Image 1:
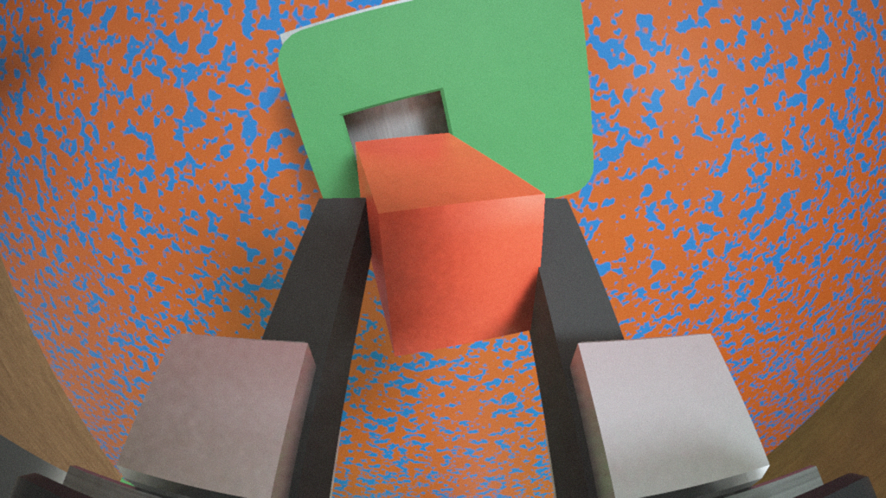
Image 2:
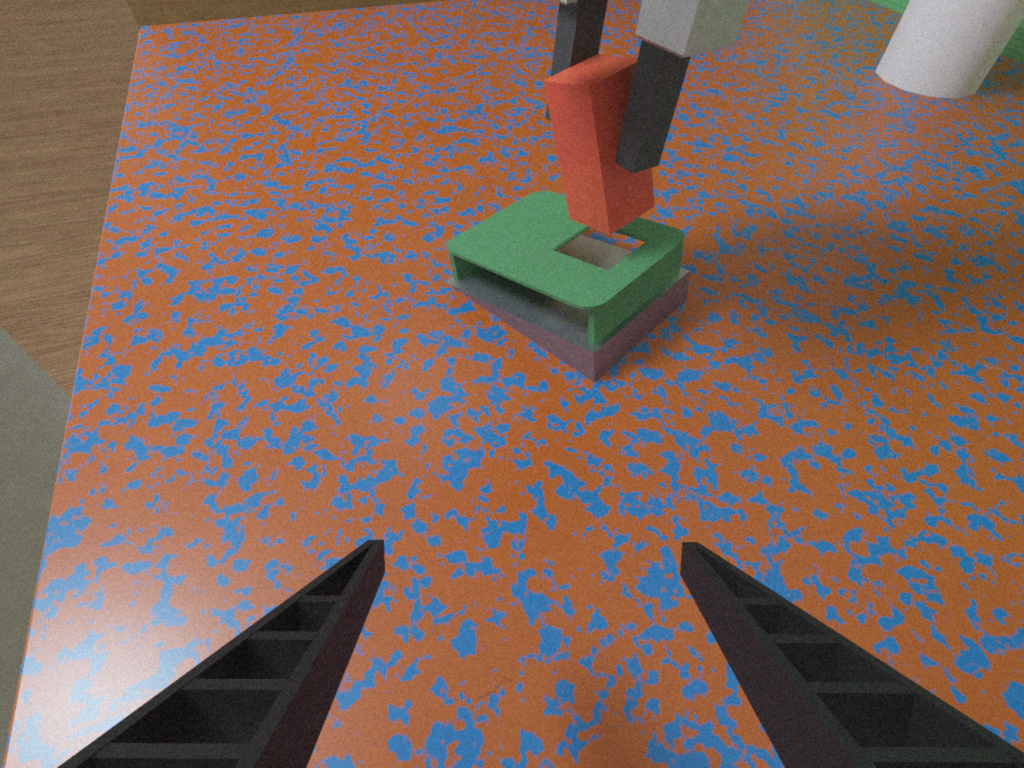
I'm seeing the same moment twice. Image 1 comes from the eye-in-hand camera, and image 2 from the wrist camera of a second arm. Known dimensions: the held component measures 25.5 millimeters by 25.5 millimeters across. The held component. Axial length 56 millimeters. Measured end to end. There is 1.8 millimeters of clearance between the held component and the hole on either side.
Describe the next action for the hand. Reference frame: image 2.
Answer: Tilt the held component's tail end 8 degrees right, pivoting on its tip. Twist it 11 degrees counterclockwise, as seen from its tail end. Move the held component 4 mm left and 3 mm toward the camera. Then guide it straight in.
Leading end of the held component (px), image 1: (405, 182)
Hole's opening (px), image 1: (403, 148)
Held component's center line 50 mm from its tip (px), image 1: (455, 261)
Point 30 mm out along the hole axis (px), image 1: (415, 189)
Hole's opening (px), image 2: (600, 244)
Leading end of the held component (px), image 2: (611, 212)
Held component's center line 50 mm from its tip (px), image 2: (594, 88)
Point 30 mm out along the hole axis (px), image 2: (601, 177)
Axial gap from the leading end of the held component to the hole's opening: 13 mm
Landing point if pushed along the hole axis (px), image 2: (610, 240)
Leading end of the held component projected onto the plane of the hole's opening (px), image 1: (401, 165)
